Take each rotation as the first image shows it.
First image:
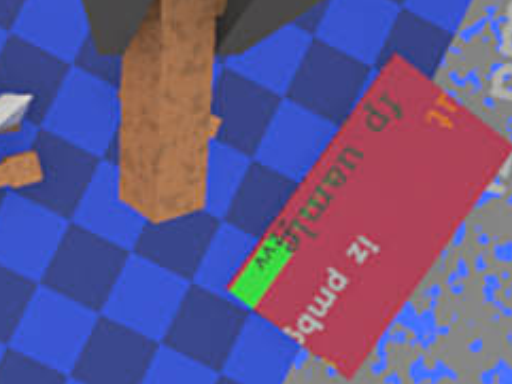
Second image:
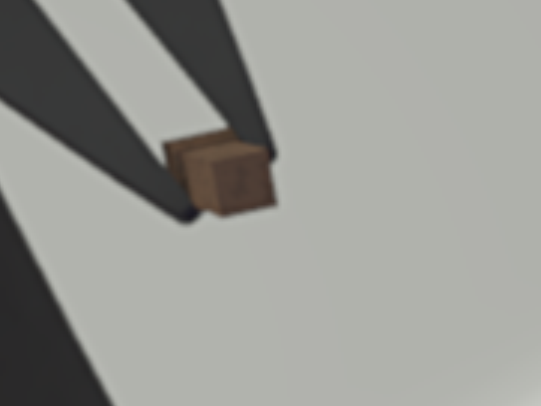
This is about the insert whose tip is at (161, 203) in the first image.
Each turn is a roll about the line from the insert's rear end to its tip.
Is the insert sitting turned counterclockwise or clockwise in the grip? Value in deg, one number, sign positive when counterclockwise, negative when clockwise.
+26
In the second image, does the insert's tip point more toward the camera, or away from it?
toward
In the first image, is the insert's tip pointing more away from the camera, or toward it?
away
